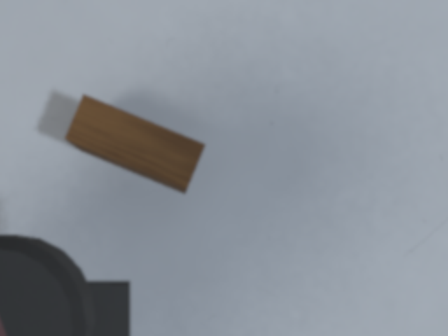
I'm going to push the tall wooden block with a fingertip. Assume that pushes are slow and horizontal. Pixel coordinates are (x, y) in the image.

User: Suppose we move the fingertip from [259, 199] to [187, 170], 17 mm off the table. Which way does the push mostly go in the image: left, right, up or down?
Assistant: left

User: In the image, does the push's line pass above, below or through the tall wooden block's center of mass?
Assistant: Through it

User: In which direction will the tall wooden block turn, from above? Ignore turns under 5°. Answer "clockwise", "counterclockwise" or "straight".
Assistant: straight
